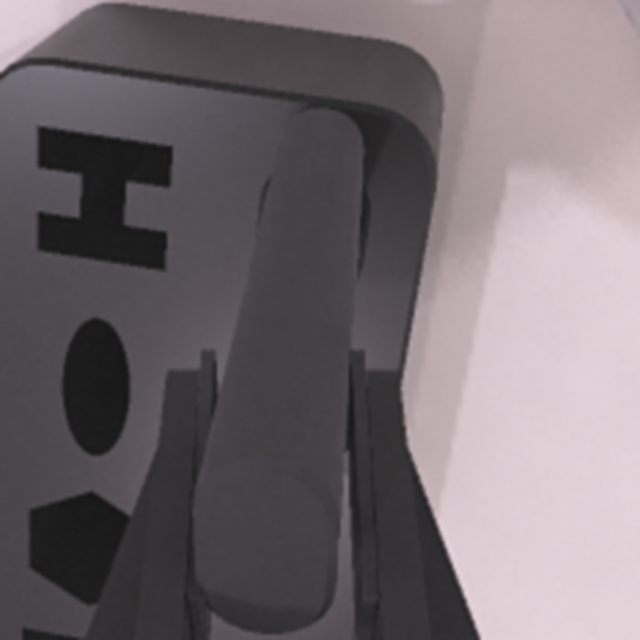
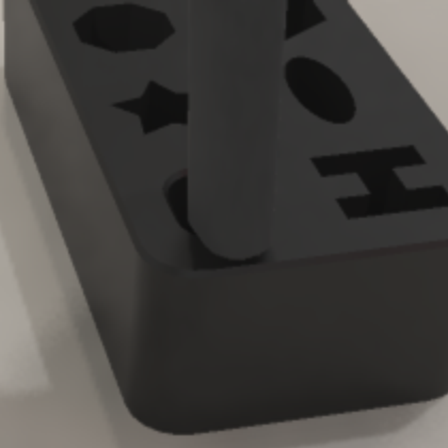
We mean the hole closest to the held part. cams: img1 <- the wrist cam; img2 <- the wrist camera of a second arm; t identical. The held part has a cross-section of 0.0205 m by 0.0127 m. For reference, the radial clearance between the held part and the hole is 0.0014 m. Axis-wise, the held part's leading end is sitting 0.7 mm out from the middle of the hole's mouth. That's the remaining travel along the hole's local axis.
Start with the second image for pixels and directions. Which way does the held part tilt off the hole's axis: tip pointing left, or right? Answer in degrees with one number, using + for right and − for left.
4
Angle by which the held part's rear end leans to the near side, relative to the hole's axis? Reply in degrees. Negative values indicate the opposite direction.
-1
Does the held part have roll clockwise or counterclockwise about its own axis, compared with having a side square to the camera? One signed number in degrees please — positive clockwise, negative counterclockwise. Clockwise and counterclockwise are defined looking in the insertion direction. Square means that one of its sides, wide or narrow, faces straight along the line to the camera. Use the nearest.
-24
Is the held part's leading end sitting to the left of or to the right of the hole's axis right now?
right
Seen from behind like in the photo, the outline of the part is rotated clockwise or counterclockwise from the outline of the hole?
counterclockwise
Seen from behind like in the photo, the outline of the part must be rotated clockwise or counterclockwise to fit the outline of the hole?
clockwise
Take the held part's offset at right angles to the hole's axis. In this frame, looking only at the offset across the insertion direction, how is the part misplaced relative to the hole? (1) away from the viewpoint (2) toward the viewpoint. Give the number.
2
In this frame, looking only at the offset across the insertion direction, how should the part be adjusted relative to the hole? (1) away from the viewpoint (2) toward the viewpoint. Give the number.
1
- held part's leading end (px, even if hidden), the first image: [321, 169]
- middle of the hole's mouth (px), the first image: [311, 232]
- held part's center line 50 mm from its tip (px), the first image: [296, 340]
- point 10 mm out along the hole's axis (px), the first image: [303, 258]
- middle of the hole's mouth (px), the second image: [213, 202]
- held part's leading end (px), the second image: [229, 231]
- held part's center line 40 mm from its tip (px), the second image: [236, 27]
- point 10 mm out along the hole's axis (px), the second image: [218, 156]
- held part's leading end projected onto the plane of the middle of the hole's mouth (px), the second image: [229, 234]
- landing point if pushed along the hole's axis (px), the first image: [321, 167]
